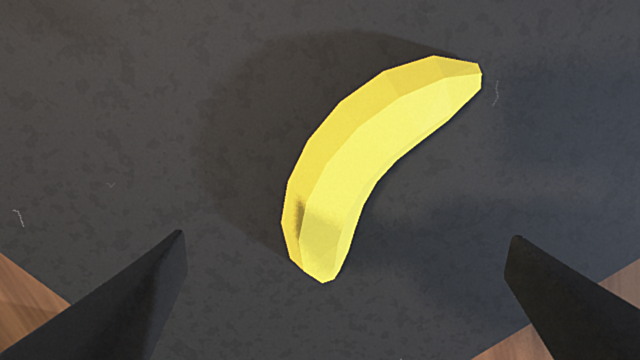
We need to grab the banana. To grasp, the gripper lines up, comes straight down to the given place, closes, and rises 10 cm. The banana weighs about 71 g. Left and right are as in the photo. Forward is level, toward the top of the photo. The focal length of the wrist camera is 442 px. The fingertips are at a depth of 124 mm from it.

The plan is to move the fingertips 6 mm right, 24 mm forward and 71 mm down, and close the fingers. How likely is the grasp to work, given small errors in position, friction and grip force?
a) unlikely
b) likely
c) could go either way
a

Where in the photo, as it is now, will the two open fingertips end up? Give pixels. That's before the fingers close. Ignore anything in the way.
(240, 106) and (461, 110)

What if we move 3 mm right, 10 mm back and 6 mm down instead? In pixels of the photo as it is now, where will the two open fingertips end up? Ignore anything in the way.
(204, 269) and (502, 273)

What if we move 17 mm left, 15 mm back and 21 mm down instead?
(156, 256) and (425, 260)

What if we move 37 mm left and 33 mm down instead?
(105, 200) and (365, 205)

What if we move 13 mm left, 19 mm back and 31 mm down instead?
(180, 250) and (430, 253)

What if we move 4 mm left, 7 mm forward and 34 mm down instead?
(200, 181) and (460, 185)

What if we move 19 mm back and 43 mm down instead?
(222, 233) and (454, 236)

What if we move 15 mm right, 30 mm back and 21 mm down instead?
(256, 292) and (513, 295)
